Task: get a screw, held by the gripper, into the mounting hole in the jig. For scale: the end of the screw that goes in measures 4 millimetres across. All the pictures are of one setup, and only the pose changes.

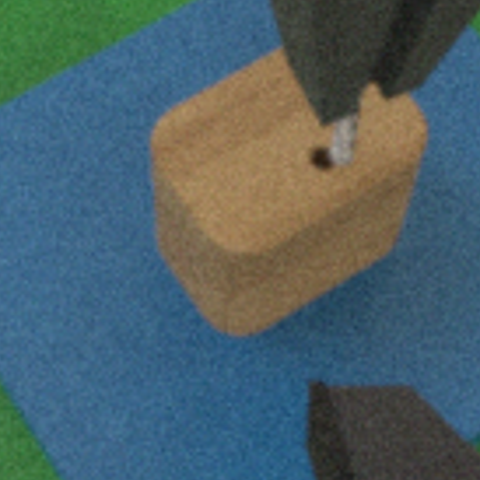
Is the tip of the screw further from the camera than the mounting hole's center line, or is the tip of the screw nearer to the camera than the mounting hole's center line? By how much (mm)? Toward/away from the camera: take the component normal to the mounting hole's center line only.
0 mm
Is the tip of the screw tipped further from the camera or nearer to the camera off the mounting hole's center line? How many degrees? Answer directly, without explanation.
Nearer, 3°
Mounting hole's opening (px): (324, 156)
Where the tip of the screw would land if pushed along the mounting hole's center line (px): (341, 161)

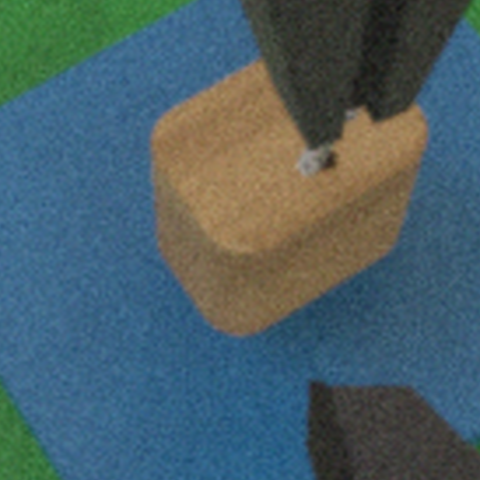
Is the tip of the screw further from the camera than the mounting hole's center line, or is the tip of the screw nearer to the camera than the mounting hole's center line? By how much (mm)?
Nearer, 4 mm
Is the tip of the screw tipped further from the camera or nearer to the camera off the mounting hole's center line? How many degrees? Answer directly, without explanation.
Further, 3°
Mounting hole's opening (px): (324, 156)
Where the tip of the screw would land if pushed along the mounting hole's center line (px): (307, 172)

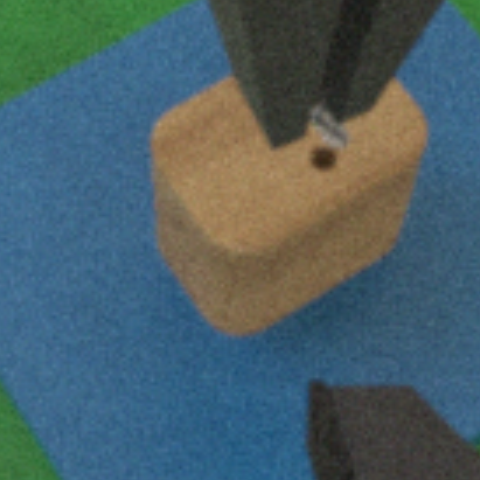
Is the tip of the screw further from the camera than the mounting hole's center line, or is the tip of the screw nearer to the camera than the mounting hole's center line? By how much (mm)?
Further, 1 mm
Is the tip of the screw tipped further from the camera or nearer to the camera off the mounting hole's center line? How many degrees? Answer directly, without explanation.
Further, 17°
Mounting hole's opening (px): (324, 156)
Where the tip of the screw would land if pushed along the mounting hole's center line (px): (336, 152)

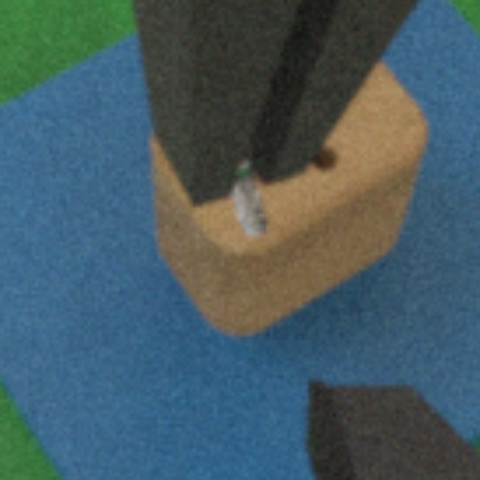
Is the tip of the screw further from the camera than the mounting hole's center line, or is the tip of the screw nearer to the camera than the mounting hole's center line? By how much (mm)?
Nearer, 26 mm
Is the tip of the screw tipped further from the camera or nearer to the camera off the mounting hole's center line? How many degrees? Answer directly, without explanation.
Further, 4°
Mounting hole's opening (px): (324, 156)
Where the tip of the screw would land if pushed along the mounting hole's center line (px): (250, 283)

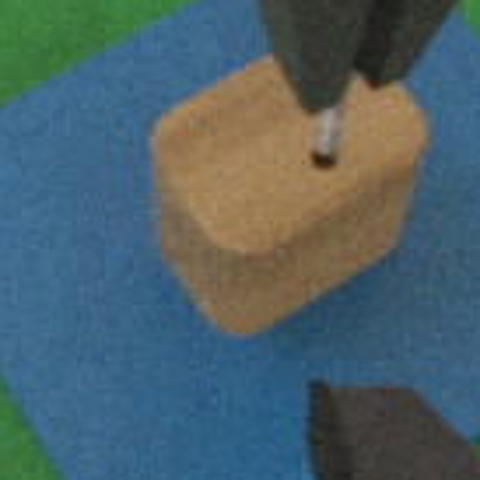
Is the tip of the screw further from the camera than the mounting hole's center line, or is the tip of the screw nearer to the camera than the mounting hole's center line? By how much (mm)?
0 mm
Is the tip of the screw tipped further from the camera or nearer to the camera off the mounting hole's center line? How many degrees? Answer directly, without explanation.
0°
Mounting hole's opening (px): (324, 156)
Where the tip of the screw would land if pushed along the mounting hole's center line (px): (324, 157)

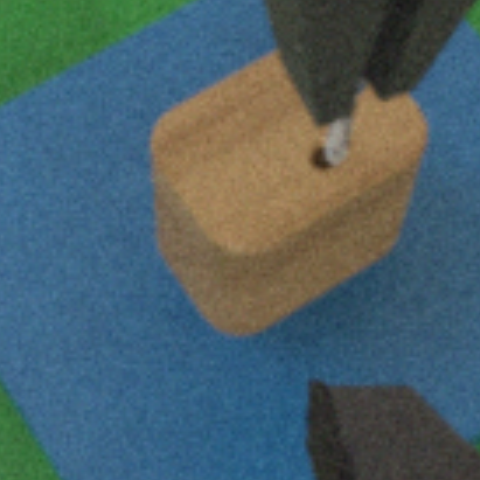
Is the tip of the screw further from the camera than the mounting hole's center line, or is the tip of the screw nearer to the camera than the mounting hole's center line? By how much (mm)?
0 mm
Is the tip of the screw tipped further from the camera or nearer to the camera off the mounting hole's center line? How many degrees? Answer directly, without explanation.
0°
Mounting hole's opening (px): (324, 156)
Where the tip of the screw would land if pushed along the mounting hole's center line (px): (335, 156)

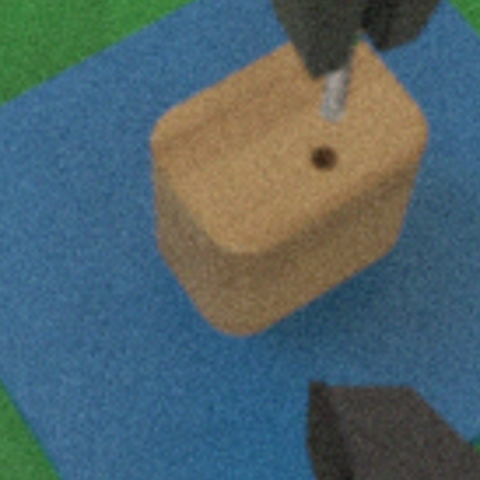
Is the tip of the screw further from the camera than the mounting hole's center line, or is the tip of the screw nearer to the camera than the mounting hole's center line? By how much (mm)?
0 mm
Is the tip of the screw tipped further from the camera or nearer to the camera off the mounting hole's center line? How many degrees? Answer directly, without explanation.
0°
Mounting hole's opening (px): (324, 156)
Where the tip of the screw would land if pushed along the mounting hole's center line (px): (324, 156)

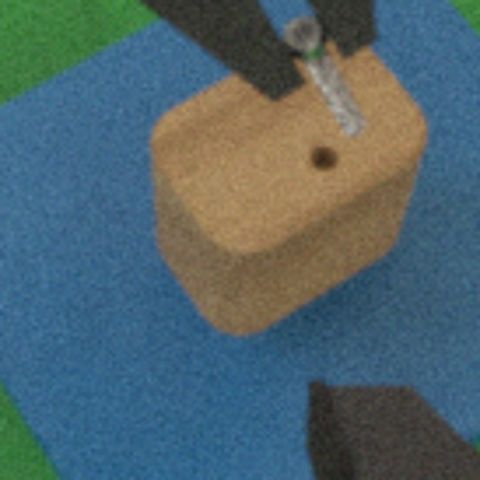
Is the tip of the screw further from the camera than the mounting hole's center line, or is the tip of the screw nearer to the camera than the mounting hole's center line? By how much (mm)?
Nearer, 5 mm
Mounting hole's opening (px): (324, 156)
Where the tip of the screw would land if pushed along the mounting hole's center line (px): (342, 187)
